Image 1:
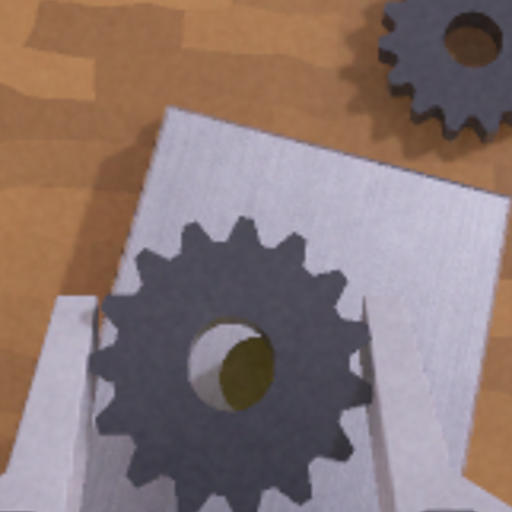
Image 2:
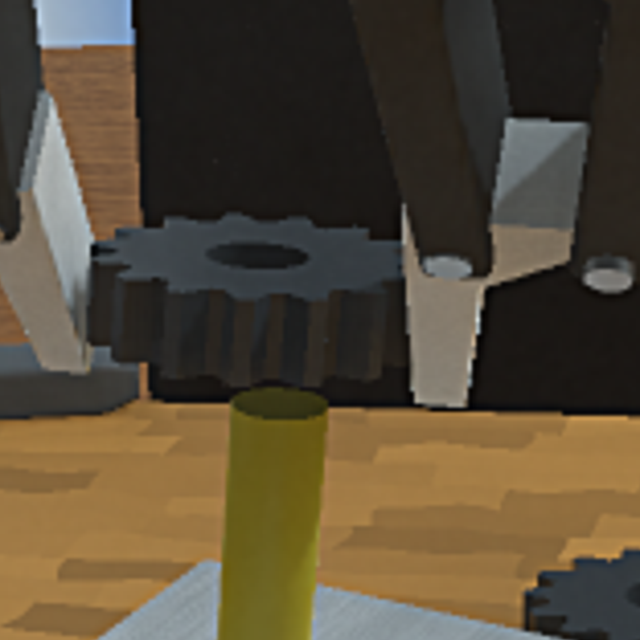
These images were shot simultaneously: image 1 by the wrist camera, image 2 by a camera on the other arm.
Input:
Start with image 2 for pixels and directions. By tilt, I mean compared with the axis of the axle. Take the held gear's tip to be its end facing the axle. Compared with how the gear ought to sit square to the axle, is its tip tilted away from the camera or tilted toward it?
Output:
Toward it
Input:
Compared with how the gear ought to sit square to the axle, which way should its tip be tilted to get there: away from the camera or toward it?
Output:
Away from the camera
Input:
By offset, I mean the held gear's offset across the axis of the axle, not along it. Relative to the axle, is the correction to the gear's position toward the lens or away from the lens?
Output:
Toward the lens
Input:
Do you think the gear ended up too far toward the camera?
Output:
No
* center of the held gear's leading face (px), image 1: [230, 368]
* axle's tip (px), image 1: [257, 377]
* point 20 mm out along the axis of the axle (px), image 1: [261, 374]
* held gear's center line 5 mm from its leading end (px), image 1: [231, 365]
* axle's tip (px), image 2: [279, 404]
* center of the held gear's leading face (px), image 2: [250, 339]
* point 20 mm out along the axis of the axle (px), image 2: [291, 232]
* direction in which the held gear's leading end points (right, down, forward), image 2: [0.01, 0.92, 0.39]
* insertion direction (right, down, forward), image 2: [0.03, 0.91, 0.42]
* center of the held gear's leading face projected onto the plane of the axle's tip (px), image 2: [247, 397]
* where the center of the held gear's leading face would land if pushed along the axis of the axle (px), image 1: [230, 369]
